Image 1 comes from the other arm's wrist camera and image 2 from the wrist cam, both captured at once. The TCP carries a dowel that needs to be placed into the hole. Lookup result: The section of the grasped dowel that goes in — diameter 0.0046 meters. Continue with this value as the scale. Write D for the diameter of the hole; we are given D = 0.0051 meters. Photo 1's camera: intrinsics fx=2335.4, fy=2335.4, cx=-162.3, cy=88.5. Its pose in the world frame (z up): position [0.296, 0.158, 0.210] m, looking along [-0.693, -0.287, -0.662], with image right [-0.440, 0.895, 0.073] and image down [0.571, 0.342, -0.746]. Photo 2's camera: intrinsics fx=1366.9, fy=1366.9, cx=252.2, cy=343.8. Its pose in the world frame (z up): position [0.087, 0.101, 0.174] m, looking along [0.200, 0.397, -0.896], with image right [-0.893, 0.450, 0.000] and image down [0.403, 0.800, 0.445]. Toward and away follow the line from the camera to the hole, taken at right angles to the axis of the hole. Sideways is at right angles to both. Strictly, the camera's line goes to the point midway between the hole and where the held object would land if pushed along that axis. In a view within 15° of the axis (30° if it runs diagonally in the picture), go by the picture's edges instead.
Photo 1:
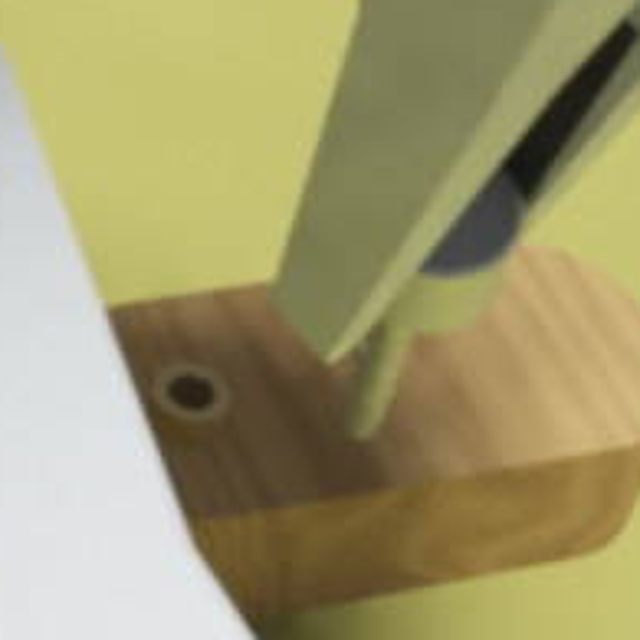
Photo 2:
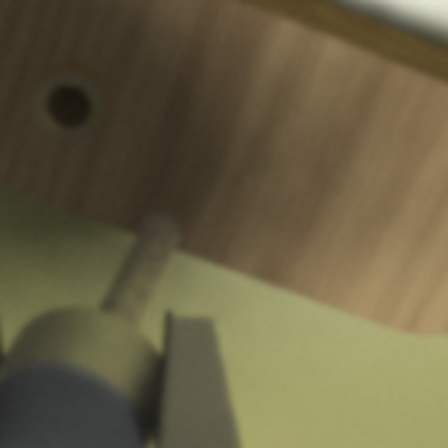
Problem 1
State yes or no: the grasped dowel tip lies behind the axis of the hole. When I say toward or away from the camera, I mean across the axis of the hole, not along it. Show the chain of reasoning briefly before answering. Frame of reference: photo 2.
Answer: Photo 2: tip at (161, 231), hole at (68, 107)
Photo 1: tip at (358, 419), hole at (191, 391)
Let g be the gap along the axis, d the offset away from photo 2's camera, and s the offset to the right in photo 2
s ≈ 13.9 mm
In photo 2 it looks 8.7 mm out along the axis: 0.31 g + 0.94 d - 0.13 s = 8.7
In photo 1 it looks 1.8 mm out along the axis: 0.68 g - 0.58 d + 0.45 s = 1.8
Solving: g = 2.3 mm, d = 10.4 mm
=> yes
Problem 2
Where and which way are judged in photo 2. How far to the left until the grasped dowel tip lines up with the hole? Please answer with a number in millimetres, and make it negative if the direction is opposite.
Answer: 13.9
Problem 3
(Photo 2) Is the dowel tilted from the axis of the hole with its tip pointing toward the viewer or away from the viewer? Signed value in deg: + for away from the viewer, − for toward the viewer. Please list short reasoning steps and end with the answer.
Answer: Tip at (161, 231)
30 mm back along its center line: (90, 374)
If it were straight, that would be at (143, 347)
The difference has a component of 42.8 px away from the viewer
At about 9.18 px/mm, that's 42.8 / 9.18 = 4.7 mm
Its rear end leans asin(4.7 / 30) = 9° that way, so its tip points toward the viewer
=> -9
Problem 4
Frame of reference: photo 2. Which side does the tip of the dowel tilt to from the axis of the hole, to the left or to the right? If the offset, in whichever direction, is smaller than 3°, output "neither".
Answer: right
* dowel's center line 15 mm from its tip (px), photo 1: (384, 345)
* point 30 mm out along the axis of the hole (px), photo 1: (244, 189)
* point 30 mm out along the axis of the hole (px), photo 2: (29, 200)
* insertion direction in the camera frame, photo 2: [0.00, -0.44, 0.90]
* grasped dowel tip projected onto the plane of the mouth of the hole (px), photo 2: (162, 223)
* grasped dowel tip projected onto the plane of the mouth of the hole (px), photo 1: (353, 435)
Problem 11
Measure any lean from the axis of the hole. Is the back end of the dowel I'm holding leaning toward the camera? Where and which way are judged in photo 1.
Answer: Yes.
